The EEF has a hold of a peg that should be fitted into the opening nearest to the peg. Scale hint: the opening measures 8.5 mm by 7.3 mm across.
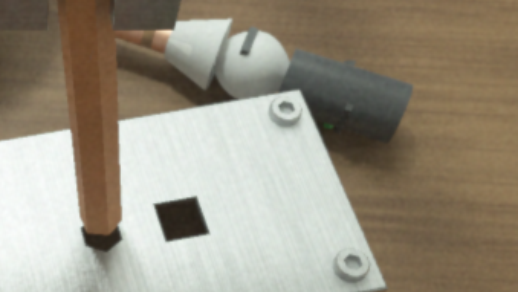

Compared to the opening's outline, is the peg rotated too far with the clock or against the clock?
against

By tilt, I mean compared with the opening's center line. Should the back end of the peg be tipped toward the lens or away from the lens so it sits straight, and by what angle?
Toward the lens, 3°

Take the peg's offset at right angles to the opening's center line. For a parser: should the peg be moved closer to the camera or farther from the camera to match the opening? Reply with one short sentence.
It should be moved closer to the camera.

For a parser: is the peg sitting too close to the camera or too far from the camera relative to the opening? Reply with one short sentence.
It is too far from the camera.

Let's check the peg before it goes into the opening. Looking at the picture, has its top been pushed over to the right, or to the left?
Left

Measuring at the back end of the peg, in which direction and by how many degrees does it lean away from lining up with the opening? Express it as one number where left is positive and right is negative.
+8°
